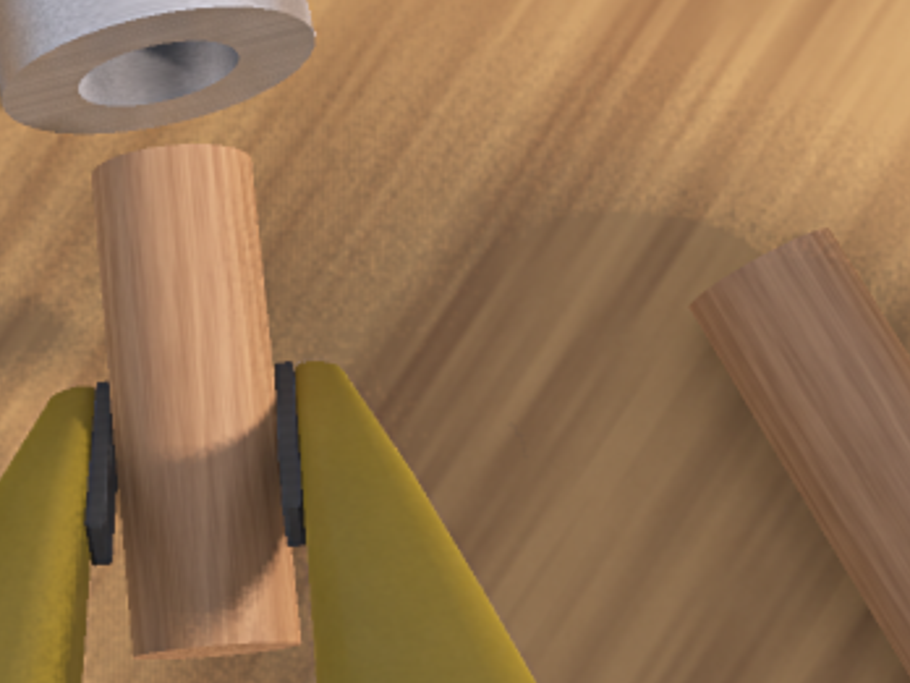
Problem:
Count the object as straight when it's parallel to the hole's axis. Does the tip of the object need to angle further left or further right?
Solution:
Further left
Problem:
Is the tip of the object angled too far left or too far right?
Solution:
Too far right
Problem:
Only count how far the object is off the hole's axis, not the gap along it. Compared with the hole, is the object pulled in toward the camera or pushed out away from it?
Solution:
Pushed out
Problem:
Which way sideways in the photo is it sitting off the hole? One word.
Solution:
left
